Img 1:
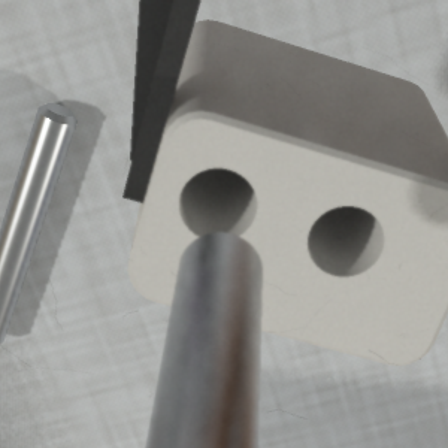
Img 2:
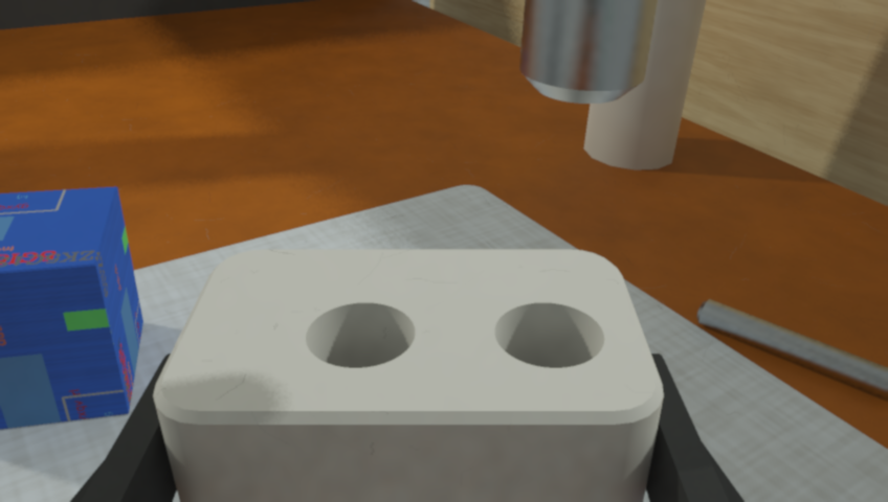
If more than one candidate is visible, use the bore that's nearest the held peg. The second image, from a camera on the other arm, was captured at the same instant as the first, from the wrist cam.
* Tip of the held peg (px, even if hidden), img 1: (221, 266)
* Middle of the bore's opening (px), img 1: (218, 205)
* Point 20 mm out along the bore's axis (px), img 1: (216, 248)
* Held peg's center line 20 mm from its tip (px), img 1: (215, 324)
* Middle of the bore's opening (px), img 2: (549, 333)
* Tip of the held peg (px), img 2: (579, 89)
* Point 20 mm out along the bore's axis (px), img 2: (560, 202)
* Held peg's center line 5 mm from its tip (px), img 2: (584, 43)
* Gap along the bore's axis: 3.6 cm
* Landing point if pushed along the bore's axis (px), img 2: (554, 352)
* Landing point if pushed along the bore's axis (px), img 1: (222, 185)

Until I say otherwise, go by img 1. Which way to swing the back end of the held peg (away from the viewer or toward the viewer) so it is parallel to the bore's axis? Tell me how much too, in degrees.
0°

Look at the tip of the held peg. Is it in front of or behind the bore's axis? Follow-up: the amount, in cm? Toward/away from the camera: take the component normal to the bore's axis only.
0.4 cm in front

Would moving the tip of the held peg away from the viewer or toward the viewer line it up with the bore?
Away

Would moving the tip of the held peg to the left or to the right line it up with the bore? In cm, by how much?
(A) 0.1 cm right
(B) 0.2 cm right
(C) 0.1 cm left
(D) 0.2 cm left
C

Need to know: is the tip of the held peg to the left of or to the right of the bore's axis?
Right

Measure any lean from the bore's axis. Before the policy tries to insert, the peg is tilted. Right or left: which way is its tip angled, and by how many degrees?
Right, 2 degrees

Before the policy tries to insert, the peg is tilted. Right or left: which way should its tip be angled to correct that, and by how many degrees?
Left, 2 degrees

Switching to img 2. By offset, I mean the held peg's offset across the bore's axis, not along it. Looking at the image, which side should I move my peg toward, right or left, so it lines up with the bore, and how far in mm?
Left, 1 mm

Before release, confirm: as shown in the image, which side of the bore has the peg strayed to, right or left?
Right

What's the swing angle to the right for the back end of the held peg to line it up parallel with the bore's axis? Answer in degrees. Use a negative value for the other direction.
-2

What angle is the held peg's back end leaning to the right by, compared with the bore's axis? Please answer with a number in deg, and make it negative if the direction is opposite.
2

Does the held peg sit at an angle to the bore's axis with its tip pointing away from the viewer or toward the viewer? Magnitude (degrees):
1° toward
